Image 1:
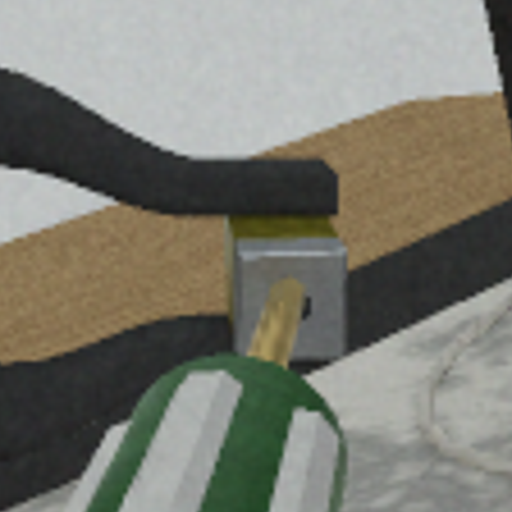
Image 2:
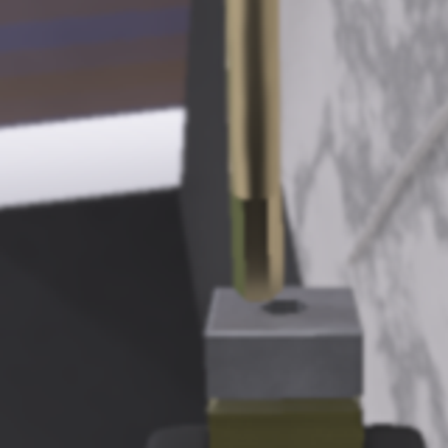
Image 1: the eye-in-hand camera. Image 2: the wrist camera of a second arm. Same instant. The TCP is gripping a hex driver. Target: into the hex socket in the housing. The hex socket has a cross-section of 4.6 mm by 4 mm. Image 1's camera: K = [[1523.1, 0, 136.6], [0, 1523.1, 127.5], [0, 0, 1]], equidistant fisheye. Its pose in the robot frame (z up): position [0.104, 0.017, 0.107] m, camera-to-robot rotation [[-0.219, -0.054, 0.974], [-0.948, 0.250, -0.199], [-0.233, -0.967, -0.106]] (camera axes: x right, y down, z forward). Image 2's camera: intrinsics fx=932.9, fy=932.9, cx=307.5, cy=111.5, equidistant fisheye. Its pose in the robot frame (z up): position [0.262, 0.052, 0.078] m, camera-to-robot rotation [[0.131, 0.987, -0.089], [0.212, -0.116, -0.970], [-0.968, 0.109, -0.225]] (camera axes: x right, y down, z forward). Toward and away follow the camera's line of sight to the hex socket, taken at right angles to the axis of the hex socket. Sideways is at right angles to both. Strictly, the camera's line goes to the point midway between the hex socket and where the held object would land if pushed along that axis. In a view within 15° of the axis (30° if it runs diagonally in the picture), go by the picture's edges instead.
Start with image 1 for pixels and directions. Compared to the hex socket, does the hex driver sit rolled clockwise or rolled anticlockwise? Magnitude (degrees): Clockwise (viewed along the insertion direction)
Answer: Unclear from this view: probably between 15 degrees clockwise and 15 degrees anticlockwise. I'd look again from closer, or from another side.
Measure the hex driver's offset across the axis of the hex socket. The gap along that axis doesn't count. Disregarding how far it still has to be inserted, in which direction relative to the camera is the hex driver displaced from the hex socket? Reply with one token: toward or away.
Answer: toward
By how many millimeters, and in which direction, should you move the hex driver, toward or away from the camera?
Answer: 2.4 mm away from the camera
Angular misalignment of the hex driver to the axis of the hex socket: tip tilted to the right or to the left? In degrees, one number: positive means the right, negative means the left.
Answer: 11
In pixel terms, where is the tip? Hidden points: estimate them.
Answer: (288, 292)
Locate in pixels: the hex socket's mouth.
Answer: (292, 307)
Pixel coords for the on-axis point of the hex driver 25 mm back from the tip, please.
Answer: (265, 365)
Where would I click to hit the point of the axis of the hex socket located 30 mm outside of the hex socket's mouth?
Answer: (327, 397)
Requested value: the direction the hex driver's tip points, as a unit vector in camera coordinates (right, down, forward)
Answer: [0.19, -0.19, 0.96]
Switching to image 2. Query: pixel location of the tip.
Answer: (258, 292)
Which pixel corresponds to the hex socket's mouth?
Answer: (284, 307)
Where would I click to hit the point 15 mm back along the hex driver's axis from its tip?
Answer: (255, 133)
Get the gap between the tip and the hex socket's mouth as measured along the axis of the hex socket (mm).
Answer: 1.6
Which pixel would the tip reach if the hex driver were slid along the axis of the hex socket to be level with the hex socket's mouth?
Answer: (258, 309)
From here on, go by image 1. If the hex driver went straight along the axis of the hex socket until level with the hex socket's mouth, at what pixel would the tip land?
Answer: (287, 288)
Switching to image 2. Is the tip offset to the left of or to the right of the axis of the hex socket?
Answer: left
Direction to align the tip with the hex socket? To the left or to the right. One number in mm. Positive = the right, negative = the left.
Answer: 2.3
